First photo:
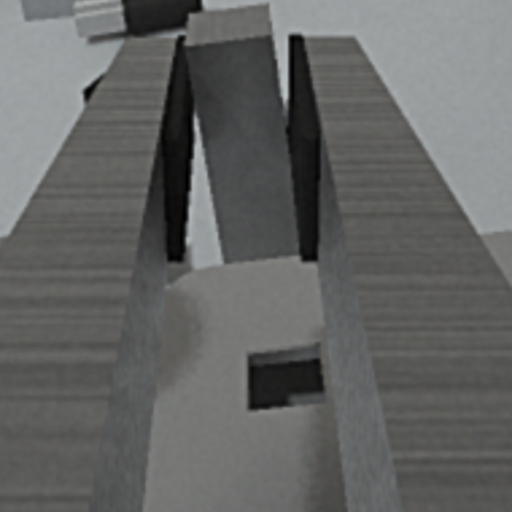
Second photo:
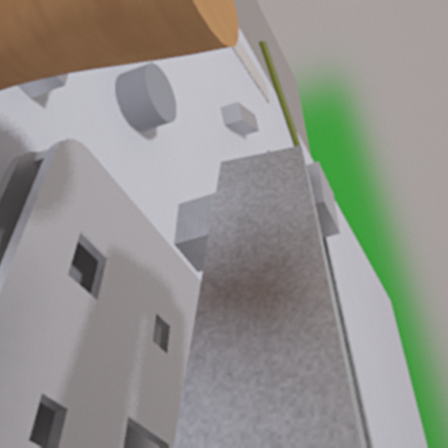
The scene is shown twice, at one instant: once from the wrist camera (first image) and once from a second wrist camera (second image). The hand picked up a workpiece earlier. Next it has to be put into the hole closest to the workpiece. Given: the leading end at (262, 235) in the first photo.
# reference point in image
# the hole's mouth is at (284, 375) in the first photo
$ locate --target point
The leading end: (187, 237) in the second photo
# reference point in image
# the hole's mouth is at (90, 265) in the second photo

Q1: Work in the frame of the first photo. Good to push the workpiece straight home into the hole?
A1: Yes. It's lined up and straight, so push it straight in.
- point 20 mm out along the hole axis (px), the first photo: (264, 251)
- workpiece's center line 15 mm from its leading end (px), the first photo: (245, 131)
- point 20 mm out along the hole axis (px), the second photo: (176, 241)
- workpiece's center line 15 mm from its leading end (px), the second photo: (258, 217)
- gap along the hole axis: 22.5 mm
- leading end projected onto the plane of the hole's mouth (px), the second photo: (90, 265)
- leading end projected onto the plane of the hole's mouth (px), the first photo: (284, 375)
